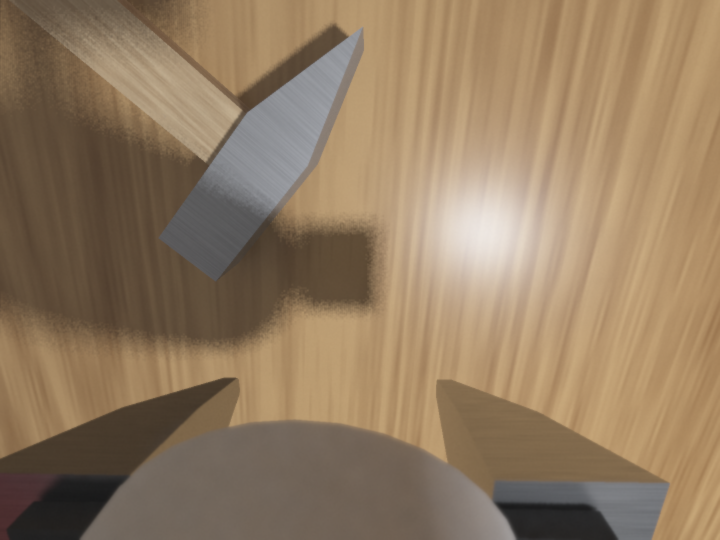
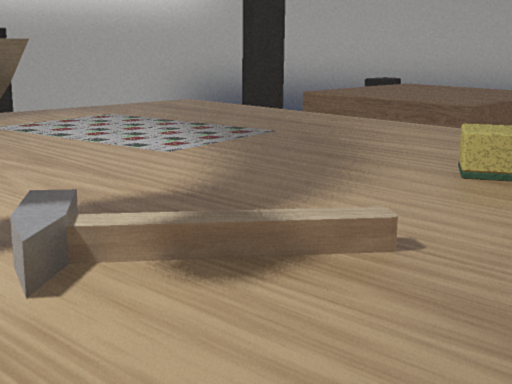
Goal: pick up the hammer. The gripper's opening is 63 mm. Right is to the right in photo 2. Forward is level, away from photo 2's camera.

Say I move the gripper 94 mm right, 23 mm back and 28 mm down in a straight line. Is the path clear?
Yes
